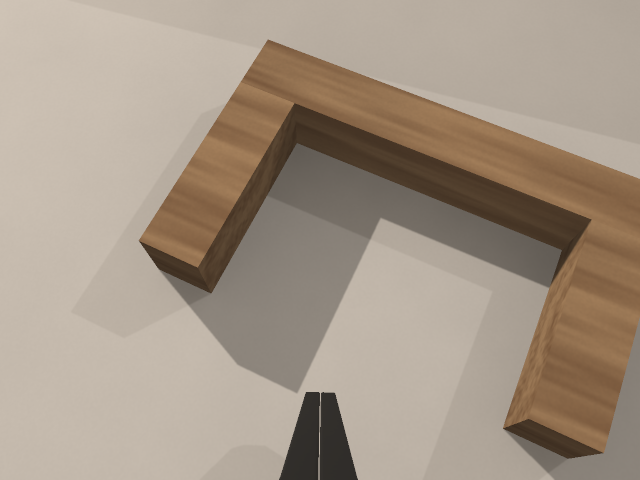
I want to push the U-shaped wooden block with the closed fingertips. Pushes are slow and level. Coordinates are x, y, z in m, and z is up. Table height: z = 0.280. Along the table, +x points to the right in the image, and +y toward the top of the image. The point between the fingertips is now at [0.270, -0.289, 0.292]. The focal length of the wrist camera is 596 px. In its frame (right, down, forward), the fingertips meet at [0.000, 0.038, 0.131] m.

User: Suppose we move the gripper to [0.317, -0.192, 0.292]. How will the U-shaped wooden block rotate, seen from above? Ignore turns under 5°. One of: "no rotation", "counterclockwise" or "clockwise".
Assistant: no rotation
